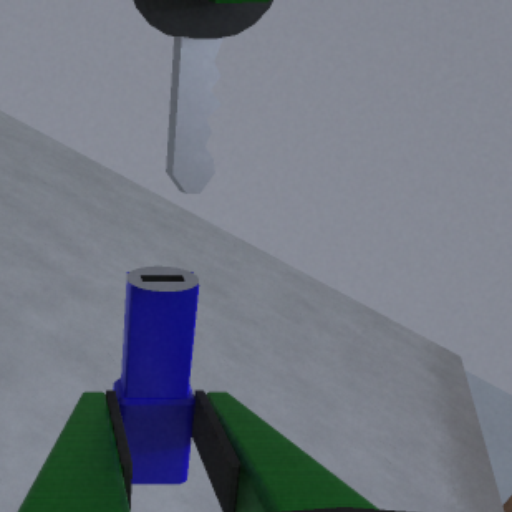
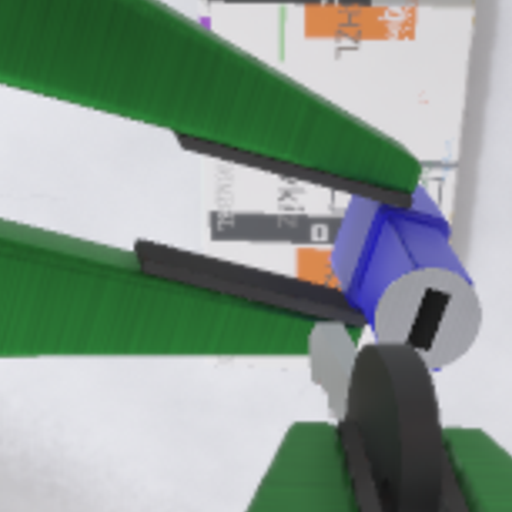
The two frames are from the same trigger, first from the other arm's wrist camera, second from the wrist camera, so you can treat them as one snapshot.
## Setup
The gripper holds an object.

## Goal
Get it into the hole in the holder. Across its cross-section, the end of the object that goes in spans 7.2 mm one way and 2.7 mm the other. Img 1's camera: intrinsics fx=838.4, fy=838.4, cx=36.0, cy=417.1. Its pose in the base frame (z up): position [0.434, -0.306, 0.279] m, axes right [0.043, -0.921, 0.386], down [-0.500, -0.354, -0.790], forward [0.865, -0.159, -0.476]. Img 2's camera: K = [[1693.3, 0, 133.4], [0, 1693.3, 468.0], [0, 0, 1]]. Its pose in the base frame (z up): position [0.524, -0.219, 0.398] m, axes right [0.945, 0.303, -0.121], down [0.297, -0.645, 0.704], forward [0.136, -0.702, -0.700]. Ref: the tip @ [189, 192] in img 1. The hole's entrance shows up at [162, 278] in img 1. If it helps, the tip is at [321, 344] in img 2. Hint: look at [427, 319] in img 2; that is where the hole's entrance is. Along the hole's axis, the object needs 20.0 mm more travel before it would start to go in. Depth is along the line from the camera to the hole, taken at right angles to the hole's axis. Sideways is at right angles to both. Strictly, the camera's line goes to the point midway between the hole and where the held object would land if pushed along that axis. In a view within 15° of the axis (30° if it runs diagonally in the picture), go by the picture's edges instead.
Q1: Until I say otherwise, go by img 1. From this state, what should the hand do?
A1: Swing the object's rear end 5° toward the camera, pivoting on its tip. Roll it 15° clockwise, as seen from its rear end. Shift the object 3.3 mm left and 15.8 mm away from the camera. Then guide it straight in.
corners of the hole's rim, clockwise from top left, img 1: [140, 275], [182, 275], [185, 281], [142, 281]
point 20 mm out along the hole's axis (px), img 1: [171, 167]
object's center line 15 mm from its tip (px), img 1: [197, 88]
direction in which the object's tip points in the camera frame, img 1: [0.00, 0.91, 0.42]
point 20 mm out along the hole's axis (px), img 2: [458, 376]
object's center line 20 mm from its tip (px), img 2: [359, 414]
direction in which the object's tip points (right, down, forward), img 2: [-0.09, -0.42, 0.90]
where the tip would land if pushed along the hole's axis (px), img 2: [302, 289]
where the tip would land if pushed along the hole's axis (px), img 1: [179, 312]
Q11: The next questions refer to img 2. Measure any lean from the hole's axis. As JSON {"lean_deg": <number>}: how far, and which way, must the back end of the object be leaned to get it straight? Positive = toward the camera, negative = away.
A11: {"lean_deg": 3}
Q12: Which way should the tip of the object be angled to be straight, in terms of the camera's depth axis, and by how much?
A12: Away from the camera, 3°
